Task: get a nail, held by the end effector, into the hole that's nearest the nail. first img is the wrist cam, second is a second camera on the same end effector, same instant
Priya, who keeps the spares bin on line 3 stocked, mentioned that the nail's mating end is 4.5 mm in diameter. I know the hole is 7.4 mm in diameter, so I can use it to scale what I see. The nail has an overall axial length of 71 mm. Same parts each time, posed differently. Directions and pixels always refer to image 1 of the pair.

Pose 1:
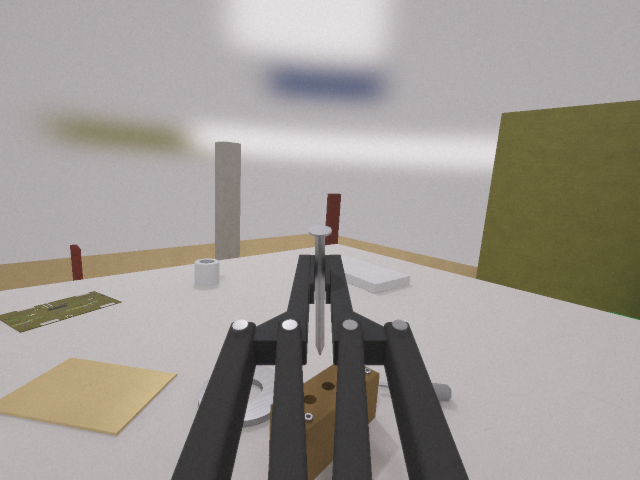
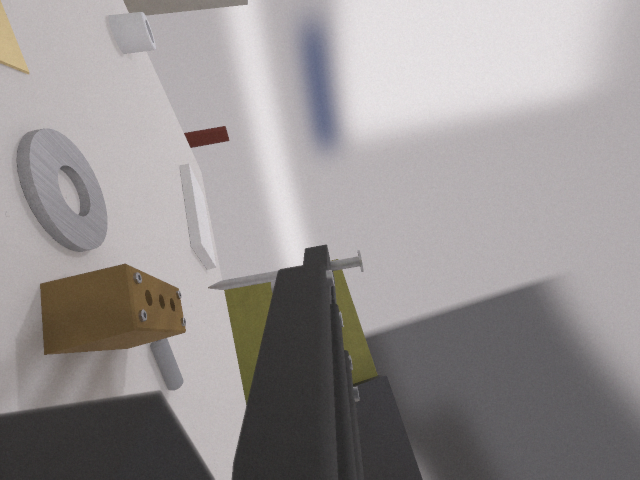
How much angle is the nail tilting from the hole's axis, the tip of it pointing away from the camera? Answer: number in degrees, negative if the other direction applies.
15
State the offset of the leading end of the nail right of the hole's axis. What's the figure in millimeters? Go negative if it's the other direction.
3.9
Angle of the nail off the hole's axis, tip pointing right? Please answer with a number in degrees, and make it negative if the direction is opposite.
3
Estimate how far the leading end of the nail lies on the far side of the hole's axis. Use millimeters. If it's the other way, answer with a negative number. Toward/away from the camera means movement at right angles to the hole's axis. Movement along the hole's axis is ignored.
2.7
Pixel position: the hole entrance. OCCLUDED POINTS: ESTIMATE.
[309, 399]
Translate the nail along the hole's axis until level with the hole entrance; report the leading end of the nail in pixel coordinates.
[317, 396]

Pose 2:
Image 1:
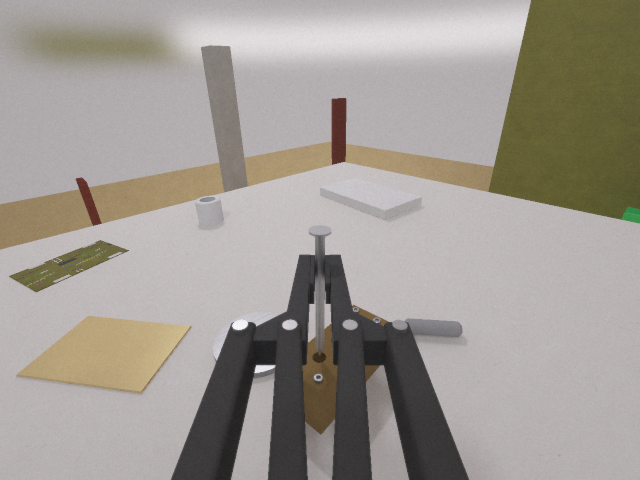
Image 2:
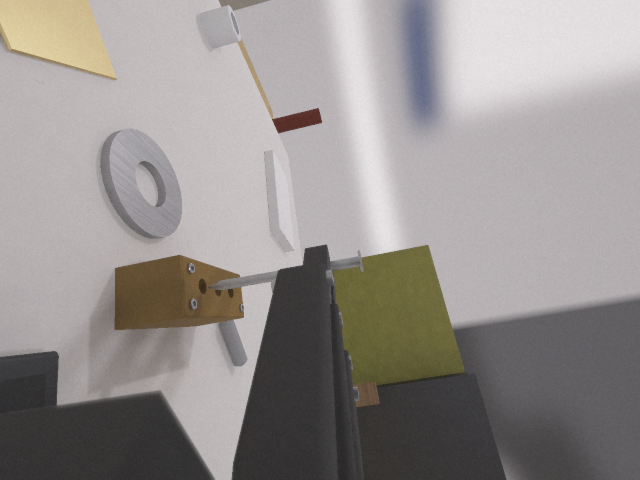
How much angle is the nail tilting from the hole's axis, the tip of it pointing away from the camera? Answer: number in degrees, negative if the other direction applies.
0
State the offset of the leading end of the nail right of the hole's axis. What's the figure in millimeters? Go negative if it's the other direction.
0.4
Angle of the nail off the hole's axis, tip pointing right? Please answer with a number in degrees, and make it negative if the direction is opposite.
-1
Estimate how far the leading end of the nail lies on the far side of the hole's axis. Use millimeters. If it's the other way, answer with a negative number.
-1.4
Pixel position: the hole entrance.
[319, 357]
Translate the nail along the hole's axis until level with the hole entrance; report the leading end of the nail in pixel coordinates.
[320, 359]
